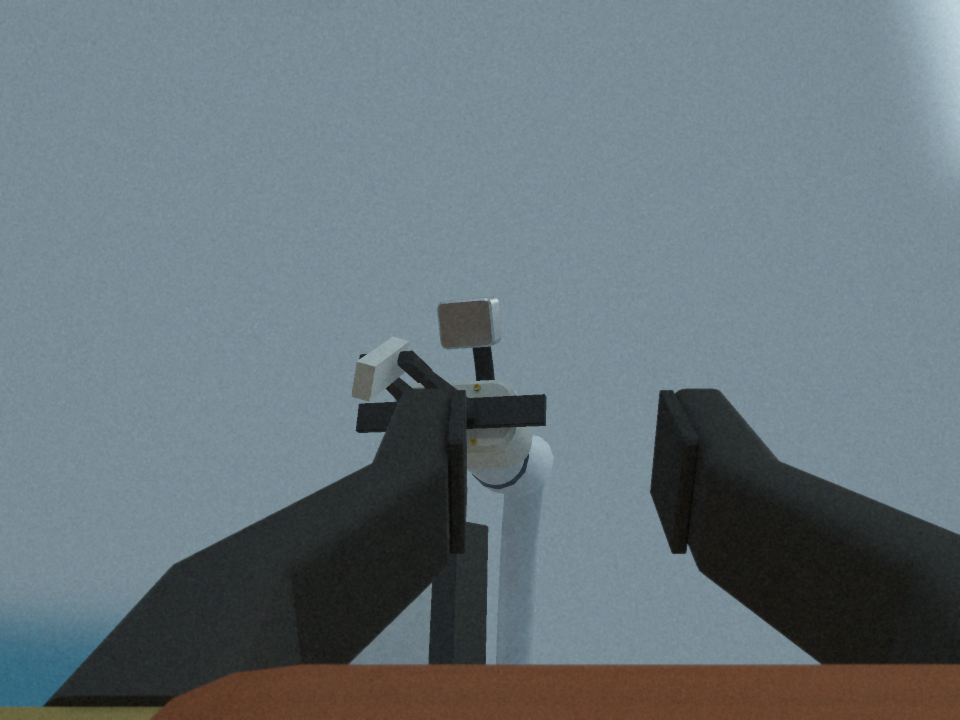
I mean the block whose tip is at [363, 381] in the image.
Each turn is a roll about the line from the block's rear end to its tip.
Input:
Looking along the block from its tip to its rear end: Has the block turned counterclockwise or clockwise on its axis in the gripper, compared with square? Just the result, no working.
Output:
clockwise
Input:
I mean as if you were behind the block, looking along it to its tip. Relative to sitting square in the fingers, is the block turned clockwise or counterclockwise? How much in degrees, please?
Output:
counterclockwise, 20°
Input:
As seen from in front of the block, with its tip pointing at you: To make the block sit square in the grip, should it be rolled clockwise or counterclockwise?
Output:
counterclockwise
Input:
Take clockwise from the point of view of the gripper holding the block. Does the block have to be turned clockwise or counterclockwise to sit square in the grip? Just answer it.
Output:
clockwise
